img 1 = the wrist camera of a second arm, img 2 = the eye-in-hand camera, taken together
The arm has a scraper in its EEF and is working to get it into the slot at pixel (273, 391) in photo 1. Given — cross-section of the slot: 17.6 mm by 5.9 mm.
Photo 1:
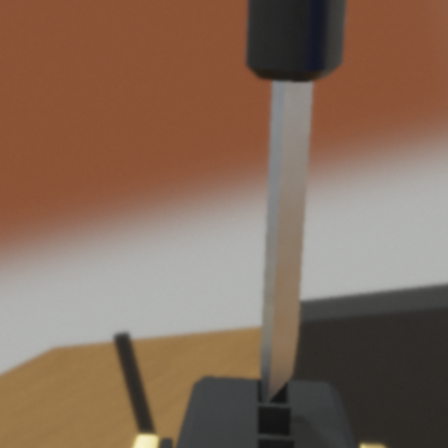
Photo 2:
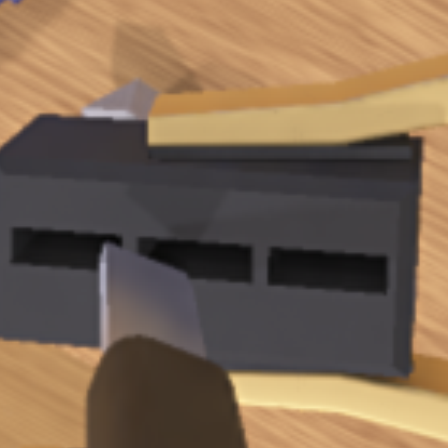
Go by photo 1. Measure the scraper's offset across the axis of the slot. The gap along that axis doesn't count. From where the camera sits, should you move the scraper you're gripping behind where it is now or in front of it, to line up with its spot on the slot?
Behind
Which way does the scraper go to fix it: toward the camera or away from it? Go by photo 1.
Away from the camera, 13 mm.
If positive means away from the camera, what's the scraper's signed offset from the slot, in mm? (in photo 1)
-13 mm
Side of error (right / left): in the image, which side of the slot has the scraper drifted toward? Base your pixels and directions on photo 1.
Right
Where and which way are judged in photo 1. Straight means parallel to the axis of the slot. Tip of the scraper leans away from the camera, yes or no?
Yes
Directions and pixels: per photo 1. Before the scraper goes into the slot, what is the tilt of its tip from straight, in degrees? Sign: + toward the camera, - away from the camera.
-11.9°
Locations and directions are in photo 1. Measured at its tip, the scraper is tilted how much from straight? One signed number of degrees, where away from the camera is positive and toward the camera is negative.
+11.9°
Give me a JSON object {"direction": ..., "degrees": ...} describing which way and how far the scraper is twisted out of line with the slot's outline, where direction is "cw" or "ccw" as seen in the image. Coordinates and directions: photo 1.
{"direction": "cw", "degrees": 20.8}
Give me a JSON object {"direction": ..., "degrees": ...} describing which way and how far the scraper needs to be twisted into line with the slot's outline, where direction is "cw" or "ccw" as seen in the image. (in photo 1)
{"direction": "ccw", "degrees": 20.8}
